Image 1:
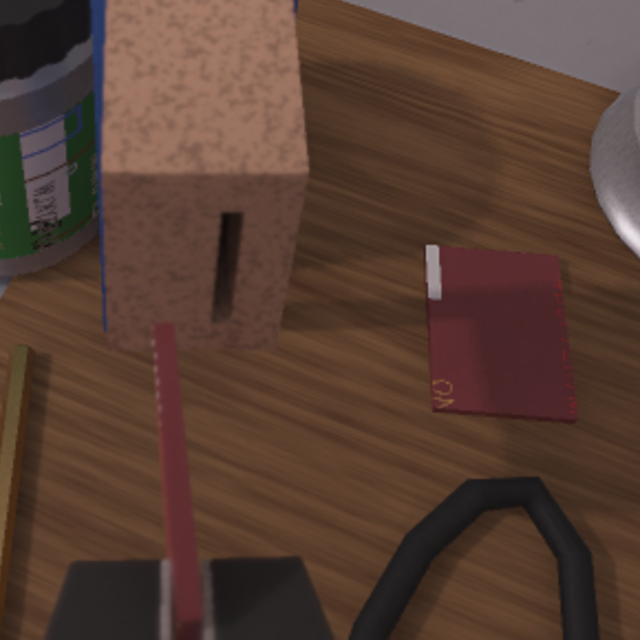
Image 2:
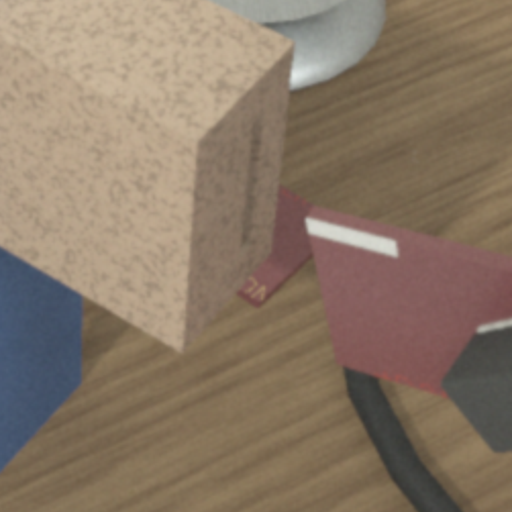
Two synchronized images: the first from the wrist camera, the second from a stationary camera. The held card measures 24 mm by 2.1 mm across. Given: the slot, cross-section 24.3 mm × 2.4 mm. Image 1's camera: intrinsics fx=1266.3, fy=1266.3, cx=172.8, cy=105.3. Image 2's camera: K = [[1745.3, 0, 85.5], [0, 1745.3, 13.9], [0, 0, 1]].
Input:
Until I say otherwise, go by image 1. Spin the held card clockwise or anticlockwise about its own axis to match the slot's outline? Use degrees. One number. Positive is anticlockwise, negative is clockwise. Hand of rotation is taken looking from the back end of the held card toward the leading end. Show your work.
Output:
Across its leading end, its midline runs from [156, 401] to [176, 399]
Matched to the slot, that would run from [156, 400] to [176, 399]
So it's rolled about 2° anticlockwise
=> -2

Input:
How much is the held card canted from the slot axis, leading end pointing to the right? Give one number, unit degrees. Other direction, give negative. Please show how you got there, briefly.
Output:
Leading end at [166, 400]
20 mm back along its center line: [181, 570]
If it were straight, that would be at [168, 595]
The difference has a component of 15.3 px to the right
At about 10.64 px/mm, that's 15.3 / 10.64 = 1.4 mm
Its back end leans asin(1.4 / 20) = 4° that way, so its leading end points to the left
=> -4

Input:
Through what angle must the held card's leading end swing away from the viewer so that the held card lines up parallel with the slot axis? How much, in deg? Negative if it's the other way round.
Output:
-15

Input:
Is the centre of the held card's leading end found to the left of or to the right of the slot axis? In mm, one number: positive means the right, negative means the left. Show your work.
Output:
Leading end at [166, 400], slot at [226, 271]
Gap along the axis ≈ 14.6 mm
Pushed straight in, it lands at [165, 279]
Its miss has a component of 60.7 px to the left
Scale that way ≈ 8.95 px/mm
Offset = 60.7 / 8.95 = 6.8 mm
=> -6.8

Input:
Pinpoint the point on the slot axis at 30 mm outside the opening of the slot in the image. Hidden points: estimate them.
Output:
[237, 540]

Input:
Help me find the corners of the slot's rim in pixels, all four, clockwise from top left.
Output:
[221, 211], [244, 211], [230, 324], [210, 323]

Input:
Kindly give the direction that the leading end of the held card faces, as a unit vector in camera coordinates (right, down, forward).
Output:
[-0.08, -0.60, 0.79]

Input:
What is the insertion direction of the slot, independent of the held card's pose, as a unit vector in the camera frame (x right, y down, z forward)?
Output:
[-0.01, -0.79, 0.62]

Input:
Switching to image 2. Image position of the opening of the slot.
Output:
[251, 187]

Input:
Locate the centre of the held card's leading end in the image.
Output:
[324, 286]

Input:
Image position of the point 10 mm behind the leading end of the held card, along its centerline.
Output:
[402, 309]

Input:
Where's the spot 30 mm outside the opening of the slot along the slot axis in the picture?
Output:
[471, 304]

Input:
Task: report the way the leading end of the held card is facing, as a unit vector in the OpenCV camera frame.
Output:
[-0.81, -0.16, 0.56]

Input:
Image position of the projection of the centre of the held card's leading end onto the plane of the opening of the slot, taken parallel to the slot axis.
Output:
[220, 230]
